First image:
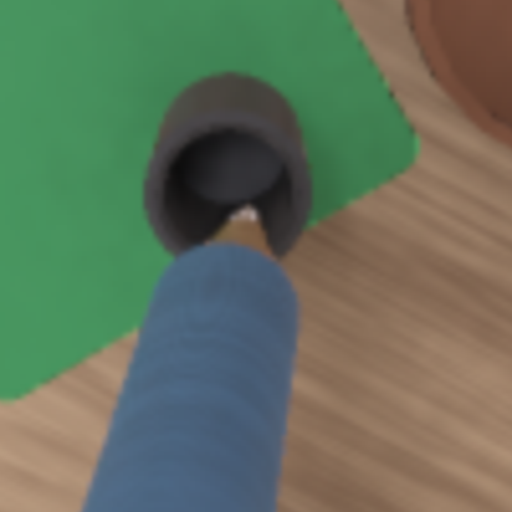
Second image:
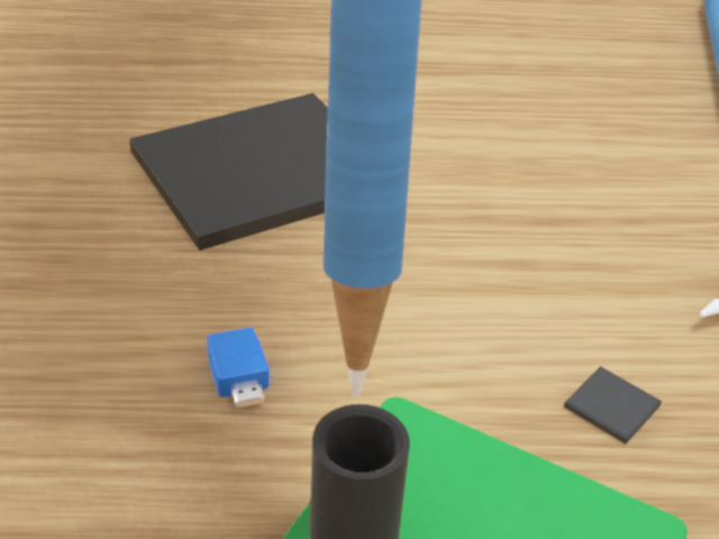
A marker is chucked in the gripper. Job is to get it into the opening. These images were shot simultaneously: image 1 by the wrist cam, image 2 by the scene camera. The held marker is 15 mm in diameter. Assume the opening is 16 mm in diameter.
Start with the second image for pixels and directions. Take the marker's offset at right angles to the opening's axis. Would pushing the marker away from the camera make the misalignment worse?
No
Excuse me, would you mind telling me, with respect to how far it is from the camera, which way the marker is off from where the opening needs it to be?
Too near the camera
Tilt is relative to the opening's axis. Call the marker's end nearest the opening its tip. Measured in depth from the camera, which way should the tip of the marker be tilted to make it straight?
Away from the camera
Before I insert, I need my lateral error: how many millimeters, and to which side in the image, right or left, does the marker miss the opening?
1.7 mm, left
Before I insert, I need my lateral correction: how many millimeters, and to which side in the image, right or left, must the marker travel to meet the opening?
1.7 mm, right
